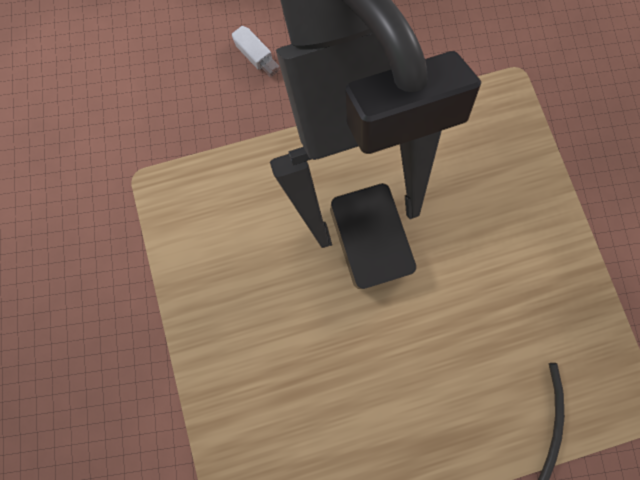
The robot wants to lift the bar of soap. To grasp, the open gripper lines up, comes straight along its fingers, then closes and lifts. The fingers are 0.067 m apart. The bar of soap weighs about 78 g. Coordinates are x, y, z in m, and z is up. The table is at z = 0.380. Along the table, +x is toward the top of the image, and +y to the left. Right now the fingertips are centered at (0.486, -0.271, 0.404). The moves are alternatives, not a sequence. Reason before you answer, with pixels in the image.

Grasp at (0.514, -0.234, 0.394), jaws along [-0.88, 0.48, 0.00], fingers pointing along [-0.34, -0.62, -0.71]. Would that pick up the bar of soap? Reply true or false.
Open fingertips: (306, 233) and (343, 167)
Their height above the table: 0.014 m
Way in: clear.
Between the pads: nothing. They close 0.005 m short of it.
Answer: false

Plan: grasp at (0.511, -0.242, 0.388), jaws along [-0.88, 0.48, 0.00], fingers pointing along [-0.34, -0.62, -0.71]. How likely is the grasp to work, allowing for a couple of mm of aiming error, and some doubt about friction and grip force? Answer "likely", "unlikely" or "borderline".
Open fingertips: (315, 239) and (351, 174)
Their height above the table: 0.008 m
Way in: clear.
The fingers overlap it by 0.007 m from their tips.
They meet a corner or a slope.
That's too steep for friction to hold.
Answer: unlikely

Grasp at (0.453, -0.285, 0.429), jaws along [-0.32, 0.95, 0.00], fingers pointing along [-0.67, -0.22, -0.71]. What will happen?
Open fingertips: (352, 282) and (436, 254)
Their height above the table: 0.049 m
Way in: clear.
Between the pads: nothing. They close 0.032 m to the side of it.
Answer: The fingers miss it, and close on air.
